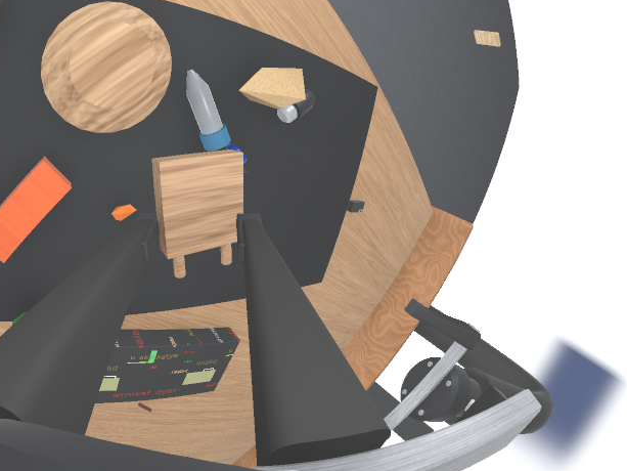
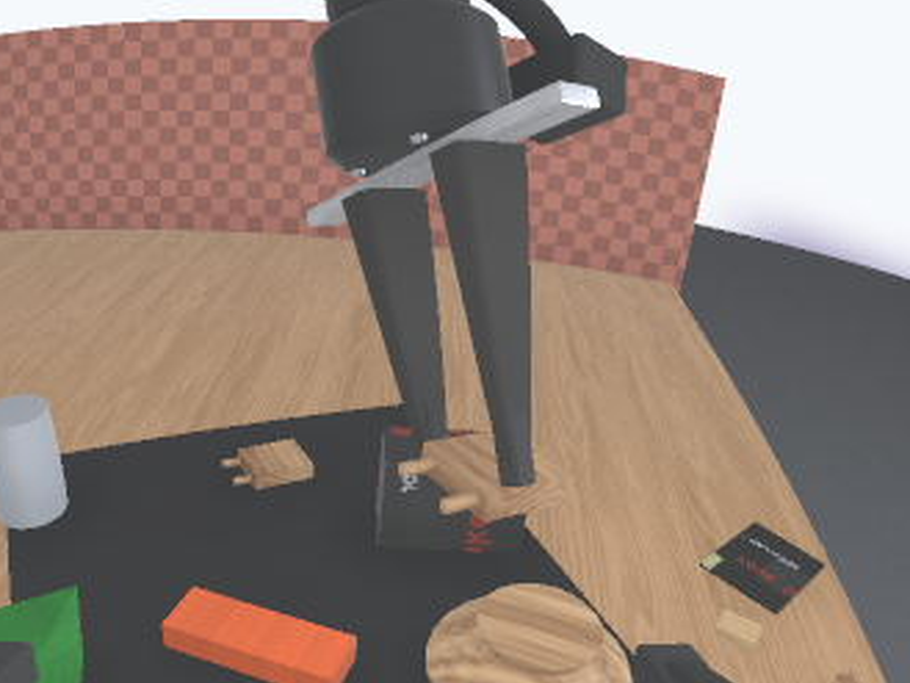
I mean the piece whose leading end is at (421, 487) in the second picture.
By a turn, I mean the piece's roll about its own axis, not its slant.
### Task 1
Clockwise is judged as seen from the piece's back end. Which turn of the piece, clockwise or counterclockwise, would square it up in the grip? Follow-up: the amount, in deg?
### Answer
29° clockwise
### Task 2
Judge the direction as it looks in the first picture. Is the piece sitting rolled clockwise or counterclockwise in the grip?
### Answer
Counterclockwise
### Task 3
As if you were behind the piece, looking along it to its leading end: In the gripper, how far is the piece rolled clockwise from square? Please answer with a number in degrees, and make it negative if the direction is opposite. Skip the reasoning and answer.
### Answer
-29
